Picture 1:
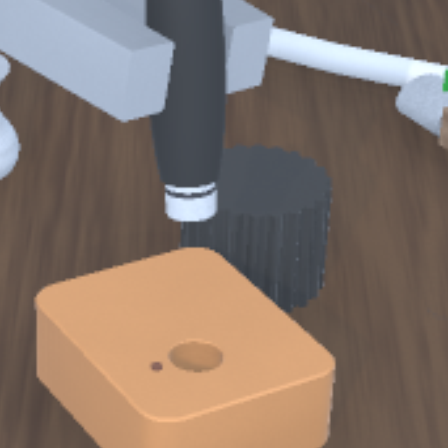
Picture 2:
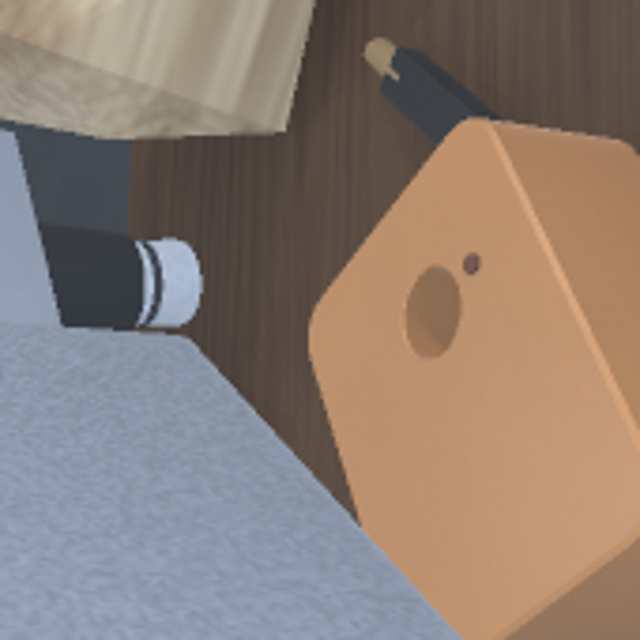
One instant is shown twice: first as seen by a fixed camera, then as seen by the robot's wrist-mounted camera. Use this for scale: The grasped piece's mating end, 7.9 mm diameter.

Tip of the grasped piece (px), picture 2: (179, 282)
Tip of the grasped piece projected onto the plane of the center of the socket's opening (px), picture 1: (184, 353)
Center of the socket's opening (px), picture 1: (196, 355)
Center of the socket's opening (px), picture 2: (430, 312)
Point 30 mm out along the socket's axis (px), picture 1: (204, 199)
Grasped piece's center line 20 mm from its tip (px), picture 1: (186, 92)
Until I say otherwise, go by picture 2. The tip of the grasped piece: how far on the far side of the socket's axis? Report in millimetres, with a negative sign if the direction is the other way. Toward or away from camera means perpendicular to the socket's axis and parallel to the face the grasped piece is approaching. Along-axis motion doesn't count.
-2.0
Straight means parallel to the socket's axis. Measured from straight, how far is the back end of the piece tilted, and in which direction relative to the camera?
6°, toward the camera
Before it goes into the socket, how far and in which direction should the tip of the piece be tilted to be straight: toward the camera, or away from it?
6° toward the camera
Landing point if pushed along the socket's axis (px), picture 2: (442, 316)
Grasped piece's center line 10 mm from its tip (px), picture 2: (81, 284)
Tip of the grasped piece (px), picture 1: (191, 212)
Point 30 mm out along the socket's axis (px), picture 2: (143, 276)
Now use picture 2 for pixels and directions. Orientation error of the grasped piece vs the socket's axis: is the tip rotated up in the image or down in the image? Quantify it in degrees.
7° up
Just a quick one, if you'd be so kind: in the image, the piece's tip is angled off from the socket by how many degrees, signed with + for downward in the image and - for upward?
-7°
